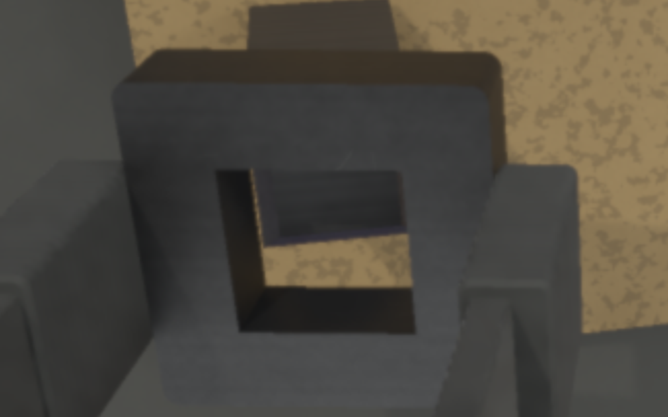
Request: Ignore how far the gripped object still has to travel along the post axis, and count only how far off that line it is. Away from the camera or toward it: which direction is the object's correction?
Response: Toward the camera.
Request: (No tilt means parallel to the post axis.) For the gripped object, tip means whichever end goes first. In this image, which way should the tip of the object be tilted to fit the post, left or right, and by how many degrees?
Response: Left, 14.6 degrees
